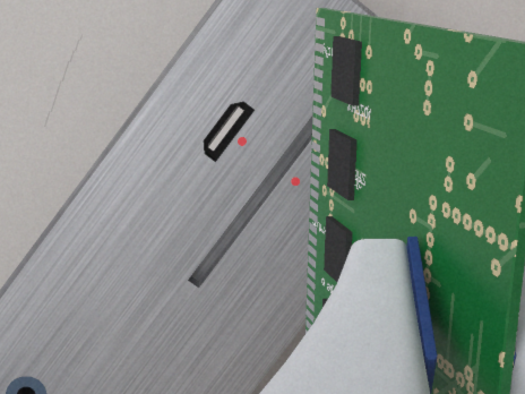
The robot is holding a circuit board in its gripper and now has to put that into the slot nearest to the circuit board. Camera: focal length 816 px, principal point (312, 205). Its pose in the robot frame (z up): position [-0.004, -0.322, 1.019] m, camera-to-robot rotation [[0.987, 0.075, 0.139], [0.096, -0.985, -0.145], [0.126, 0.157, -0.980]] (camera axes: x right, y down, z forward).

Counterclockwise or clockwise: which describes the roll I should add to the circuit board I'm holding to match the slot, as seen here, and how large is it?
Clockwise, 38°.

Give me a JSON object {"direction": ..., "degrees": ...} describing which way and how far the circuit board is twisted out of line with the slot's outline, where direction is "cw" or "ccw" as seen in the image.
{"direction": "ccw", "degrees": 38}

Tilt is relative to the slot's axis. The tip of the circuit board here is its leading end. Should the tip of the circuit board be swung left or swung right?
It should be swung right.

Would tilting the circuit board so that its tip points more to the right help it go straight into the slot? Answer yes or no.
yes

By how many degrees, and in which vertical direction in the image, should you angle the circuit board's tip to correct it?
8° down

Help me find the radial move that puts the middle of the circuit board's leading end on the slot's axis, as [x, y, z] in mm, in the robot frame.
[-1.7, -0.2, 0.0]

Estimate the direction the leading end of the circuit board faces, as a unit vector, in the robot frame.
[-0.25, 0.11, -0.96]

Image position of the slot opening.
(280, 169)

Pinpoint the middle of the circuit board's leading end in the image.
(313, 200)

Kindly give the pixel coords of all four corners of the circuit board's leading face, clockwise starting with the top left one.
(315, 15), (324, 15), (312, 363), (303, 364)

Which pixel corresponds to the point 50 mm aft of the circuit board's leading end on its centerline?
(469, 319)

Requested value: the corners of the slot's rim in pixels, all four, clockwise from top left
(362, 48), (373, 57), (198, 288), (187, 280)

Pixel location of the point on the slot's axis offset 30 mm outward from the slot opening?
(293, 187)

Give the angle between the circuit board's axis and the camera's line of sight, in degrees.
27 degrees

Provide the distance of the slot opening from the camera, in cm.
18.4 cm

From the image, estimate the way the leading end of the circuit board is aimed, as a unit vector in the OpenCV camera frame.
[-0.36, -0.28, 0.89]

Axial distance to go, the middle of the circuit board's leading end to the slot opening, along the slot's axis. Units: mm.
Can't tell exactly when looking along the axis: about 36 to 56 mm. A look from the side would help.

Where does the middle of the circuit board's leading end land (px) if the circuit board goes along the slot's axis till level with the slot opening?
(287, 169)
